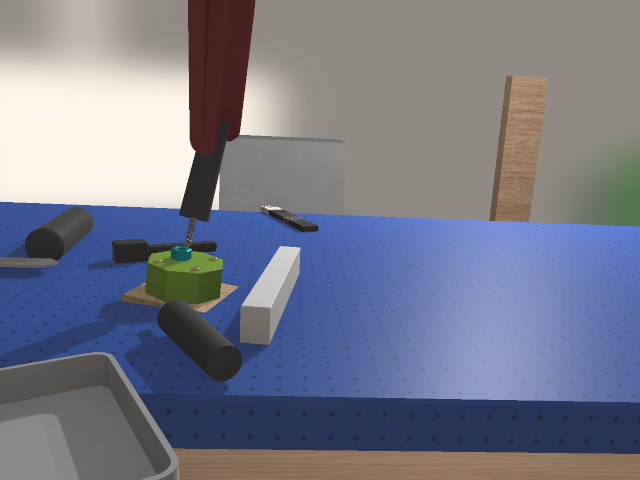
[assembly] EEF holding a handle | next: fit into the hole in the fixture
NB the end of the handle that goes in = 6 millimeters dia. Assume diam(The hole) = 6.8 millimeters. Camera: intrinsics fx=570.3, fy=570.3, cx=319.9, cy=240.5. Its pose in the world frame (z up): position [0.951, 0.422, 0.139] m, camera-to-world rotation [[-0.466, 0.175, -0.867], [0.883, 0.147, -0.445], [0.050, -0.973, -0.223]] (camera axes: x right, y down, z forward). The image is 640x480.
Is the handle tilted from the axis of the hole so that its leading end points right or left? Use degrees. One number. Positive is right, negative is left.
-9

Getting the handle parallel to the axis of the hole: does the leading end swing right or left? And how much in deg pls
9° right

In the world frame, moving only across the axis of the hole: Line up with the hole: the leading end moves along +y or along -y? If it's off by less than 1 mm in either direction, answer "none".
-y

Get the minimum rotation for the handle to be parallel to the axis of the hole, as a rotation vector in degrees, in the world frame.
[-3, 18, -2]

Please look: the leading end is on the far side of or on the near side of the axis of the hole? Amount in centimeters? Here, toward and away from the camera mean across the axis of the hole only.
Hard to tell from this view: probably between 0.60 cm to the near side and 0.60 cm to the far side. I'd look again from closer, or from another side.

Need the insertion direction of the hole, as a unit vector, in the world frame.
[0.02, -0.08, -1.00]

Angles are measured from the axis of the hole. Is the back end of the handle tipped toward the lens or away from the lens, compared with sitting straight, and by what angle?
Away from the lens, 16°

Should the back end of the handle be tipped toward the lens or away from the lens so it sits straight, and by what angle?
Toward the lens, 16°
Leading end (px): [187, 245]
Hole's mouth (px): [181, 248]
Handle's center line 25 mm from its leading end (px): [195, 212]
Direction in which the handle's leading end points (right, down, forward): [-0.22, 0.97, -0.07]
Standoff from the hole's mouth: 0.34 cm
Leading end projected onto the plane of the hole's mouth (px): [186, 249]
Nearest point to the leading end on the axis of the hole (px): [182, 244]
